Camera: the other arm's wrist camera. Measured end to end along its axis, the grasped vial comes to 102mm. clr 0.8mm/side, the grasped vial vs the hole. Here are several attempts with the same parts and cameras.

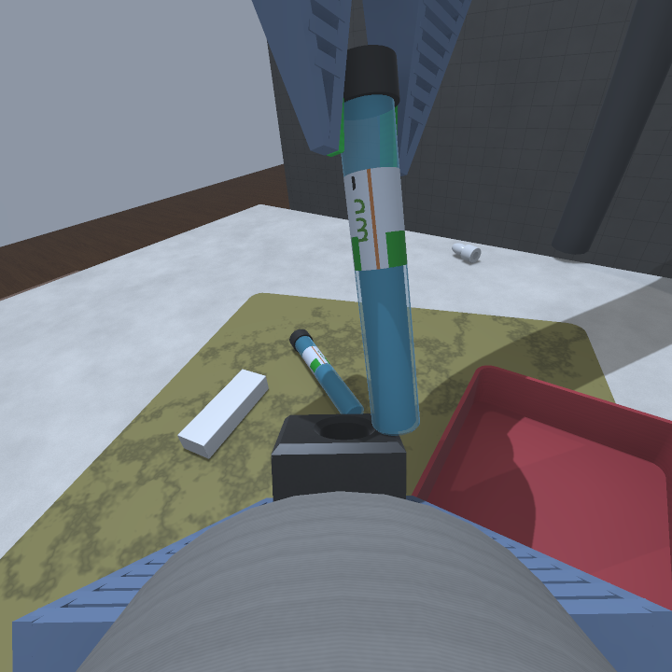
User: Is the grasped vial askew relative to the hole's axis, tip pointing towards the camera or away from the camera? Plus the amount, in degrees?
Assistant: Away, 6°
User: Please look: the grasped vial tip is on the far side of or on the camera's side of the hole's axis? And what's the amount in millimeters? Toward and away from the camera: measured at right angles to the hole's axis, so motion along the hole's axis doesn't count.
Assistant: Camera's side, 0.4 mm
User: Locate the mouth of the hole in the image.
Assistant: (344, 426)
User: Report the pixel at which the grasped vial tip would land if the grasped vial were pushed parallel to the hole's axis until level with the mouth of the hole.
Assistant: (396, 428)
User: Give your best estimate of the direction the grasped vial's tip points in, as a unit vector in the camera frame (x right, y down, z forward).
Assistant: [0.13, 0.96, 0.23]

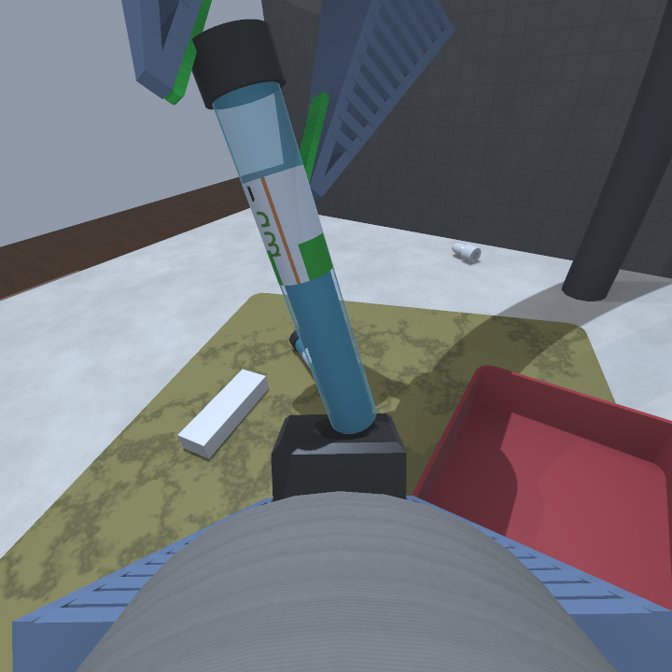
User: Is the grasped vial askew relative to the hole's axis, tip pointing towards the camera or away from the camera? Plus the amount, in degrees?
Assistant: Away, 19°
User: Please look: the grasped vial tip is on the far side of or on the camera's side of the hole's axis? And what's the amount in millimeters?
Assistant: Camera's side, 0.5 mm
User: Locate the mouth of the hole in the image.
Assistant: (344, 426)
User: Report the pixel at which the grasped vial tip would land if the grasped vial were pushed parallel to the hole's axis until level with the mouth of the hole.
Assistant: (354, 427)
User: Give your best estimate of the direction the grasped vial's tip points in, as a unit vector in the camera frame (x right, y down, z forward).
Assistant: [0.28, 0.86, 0.42]

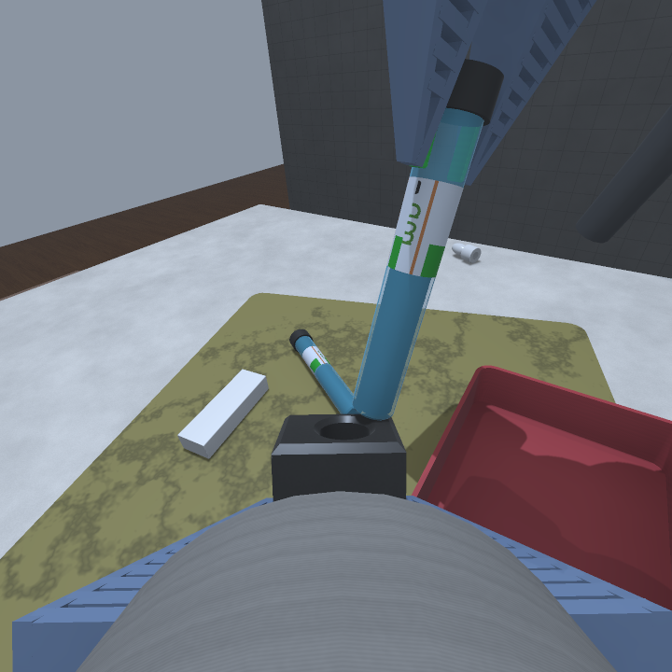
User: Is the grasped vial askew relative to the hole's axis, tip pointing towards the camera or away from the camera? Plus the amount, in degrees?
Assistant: Away, 13°
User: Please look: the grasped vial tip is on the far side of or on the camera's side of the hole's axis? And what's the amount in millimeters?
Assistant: Far side, 11.2 mm
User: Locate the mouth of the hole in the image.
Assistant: (344, 426)
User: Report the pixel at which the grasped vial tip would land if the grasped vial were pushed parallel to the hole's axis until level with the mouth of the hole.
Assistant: (372, 414)
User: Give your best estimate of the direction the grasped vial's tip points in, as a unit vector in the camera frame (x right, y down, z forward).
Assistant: [-0.20, 0.91, 0.36]

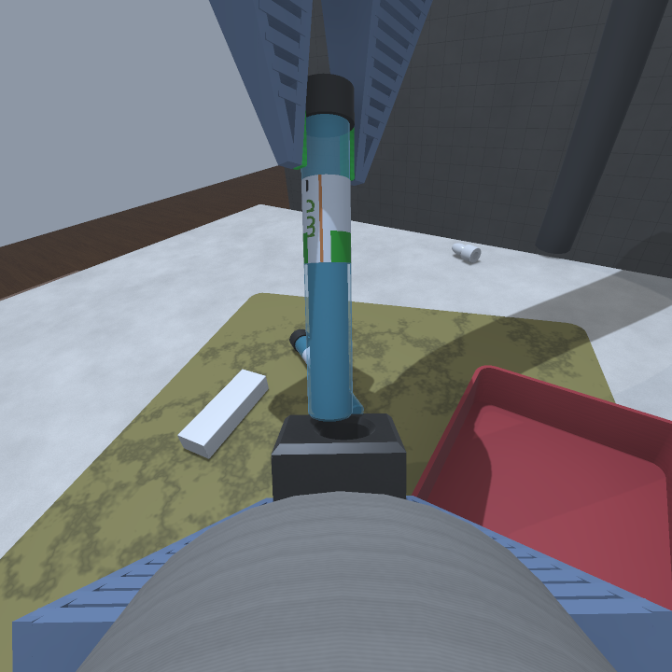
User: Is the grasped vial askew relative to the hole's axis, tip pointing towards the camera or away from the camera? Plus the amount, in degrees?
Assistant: 0°
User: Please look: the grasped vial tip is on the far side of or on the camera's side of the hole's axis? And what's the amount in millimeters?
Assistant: Far side, 5.2 mm
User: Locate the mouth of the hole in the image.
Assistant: (344, 426)
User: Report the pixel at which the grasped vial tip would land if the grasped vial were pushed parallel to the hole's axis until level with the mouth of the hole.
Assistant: (330, 421)
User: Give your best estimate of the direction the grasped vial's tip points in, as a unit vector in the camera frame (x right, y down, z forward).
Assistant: [0.02, 0.99, 0.14]
